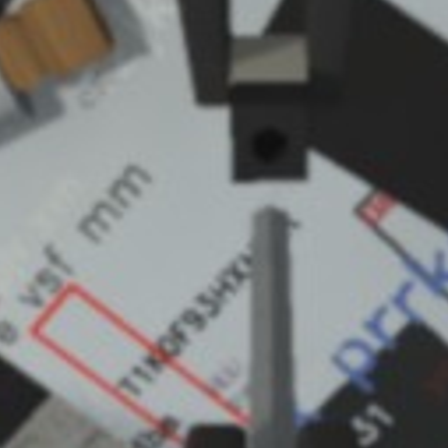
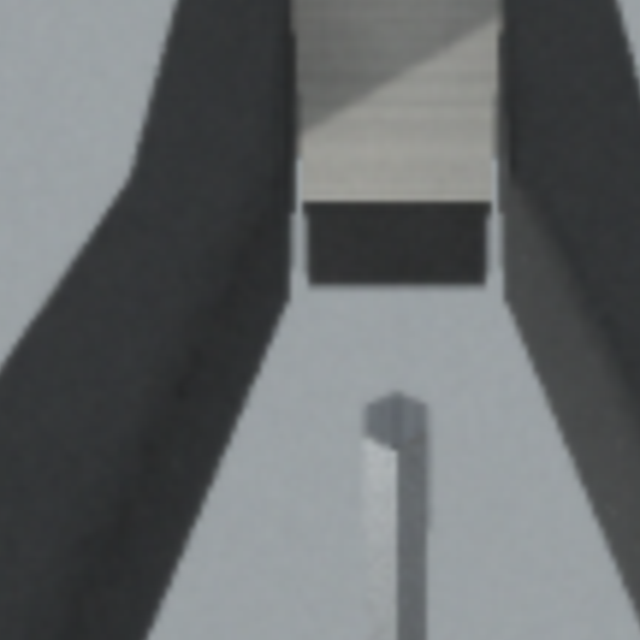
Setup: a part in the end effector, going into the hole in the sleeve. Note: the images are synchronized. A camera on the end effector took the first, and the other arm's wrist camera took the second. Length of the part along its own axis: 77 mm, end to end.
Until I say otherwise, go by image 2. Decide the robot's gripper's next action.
It's lined up and straight, so push it straight in.
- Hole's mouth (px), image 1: x=269, y=145
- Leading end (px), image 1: x=270, y=222
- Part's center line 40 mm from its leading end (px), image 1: x=272, y=420
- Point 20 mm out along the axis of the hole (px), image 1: x=270, y=216
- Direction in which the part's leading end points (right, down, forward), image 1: [-0.02, -0.70, 0.71]
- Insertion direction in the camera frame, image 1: [-0.02, -0.70, 0.71]
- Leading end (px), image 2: x=397, y=418
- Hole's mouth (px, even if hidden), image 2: x=397, y=220
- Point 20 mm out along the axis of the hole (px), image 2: x=397, y=406
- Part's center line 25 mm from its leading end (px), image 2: x=397, y=603
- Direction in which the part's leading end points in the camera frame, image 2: [0.00, -0.76, -0.65]
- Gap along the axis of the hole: 2.14 cm
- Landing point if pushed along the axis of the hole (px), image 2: x=397, y=220
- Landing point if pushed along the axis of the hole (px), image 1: x=269, y=145
